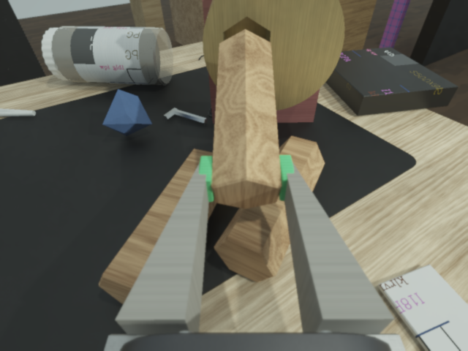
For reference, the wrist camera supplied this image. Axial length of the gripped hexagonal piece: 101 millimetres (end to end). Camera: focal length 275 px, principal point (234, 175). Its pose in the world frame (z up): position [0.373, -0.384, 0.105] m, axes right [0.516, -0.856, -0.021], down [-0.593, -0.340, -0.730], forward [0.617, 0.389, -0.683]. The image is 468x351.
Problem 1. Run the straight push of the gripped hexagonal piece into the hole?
No. Tilt the gripped hexagonal piece's back end 3 degrees right and 19 degrees toward the camera, pivoting on its tip. Move the gripped hexagonal piece 1.5 mm right. Then push it straight in.
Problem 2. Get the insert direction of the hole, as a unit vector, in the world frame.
[0.86, 0.51, 0.00]
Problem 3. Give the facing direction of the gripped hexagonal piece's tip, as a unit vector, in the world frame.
[0.82, 0.47, 0.33]
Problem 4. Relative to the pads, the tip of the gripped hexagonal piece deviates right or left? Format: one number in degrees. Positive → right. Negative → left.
+1
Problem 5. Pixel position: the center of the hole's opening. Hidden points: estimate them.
(246, 46)
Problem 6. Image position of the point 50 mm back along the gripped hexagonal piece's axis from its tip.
(245, 114)
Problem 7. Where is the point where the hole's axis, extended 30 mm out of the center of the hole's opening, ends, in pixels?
(247, 63)
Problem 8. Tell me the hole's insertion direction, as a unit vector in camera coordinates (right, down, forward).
[0.00, -0.68, 0.73]
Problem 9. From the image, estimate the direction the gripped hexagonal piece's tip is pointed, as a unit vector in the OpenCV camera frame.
[0.01, -0.89, 0.46]
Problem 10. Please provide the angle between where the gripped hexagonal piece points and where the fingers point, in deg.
19 degrees
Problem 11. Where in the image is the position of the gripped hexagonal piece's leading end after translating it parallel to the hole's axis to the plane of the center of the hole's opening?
(244, 46)
